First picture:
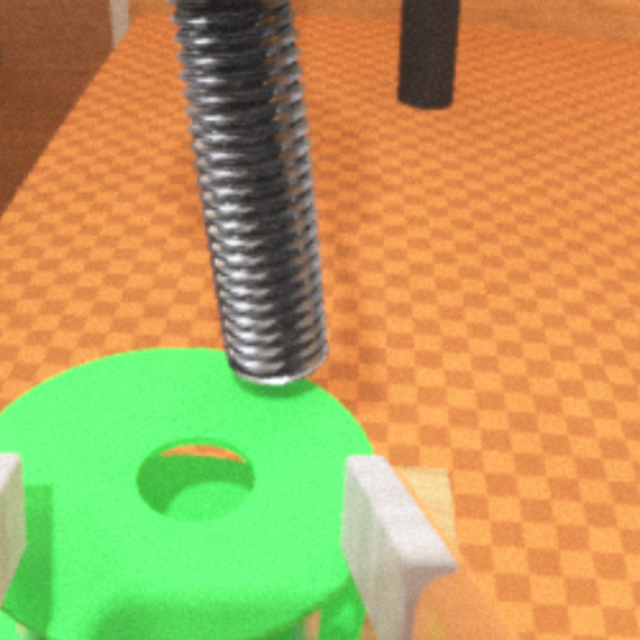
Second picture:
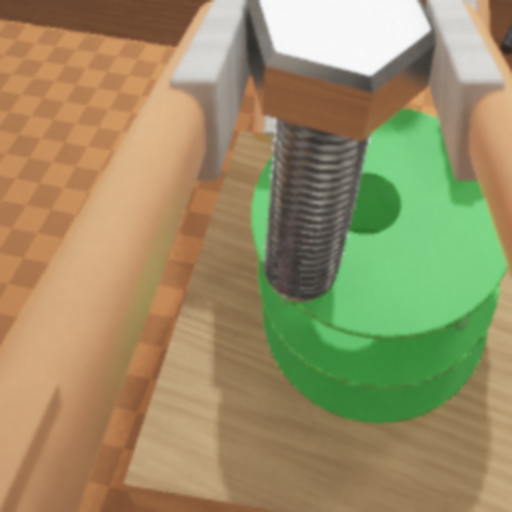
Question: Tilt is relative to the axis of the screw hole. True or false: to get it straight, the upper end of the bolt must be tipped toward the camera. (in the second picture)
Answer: False
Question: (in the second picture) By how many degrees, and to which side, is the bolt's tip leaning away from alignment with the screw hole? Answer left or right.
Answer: 6 degrees, left
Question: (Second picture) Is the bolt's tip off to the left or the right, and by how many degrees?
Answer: The left, 6°
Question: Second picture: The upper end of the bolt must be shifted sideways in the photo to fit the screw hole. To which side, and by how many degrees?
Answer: Left, 6°
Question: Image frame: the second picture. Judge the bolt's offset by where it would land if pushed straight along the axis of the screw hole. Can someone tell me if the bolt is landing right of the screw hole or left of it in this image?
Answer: It's landing left of it.
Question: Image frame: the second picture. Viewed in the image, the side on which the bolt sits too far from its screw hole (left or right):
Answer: Left
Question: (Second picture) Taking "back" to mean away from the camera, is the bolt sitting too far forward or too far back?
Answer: too far forward
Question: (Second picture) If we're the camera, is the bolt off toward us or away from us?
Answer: toward us
